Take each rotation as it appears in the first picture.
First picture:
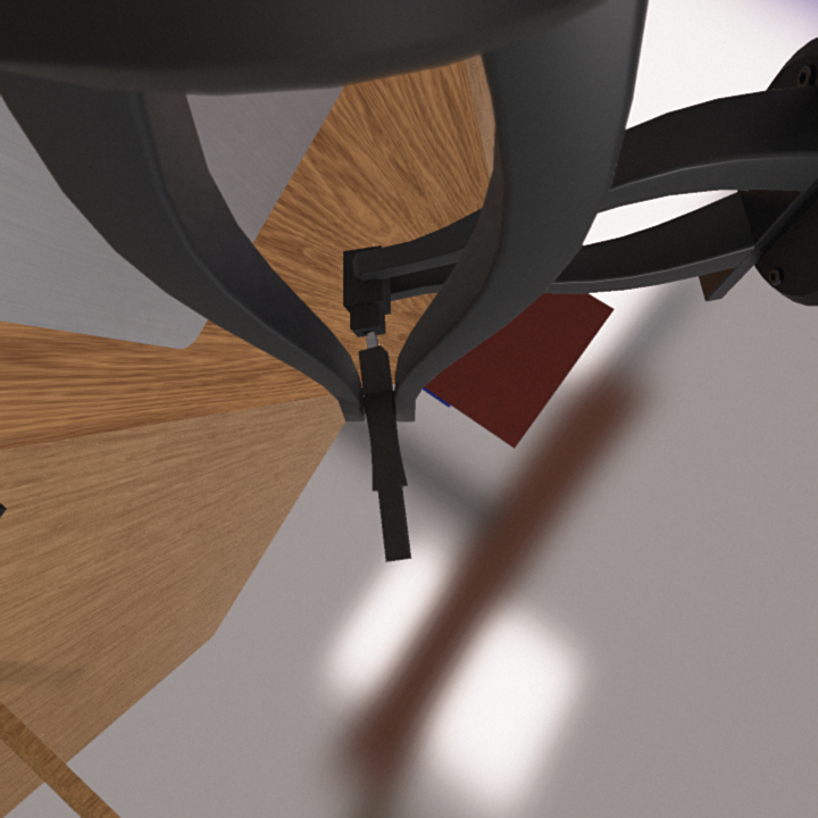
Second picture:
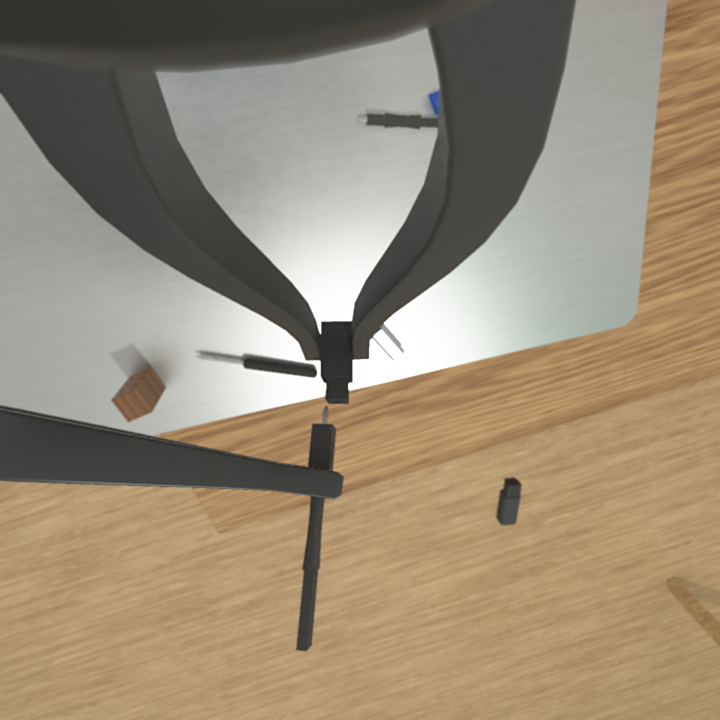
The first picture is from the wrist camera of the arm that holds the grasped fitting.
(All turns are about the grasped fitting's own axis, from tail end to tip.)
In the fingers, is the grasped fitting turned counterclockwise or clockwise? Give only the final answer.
Counterclockwise
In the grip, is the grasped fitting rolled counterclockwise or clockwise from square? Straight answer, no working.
Counterclockwise
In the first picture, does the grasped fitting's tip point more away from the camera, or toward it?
Away
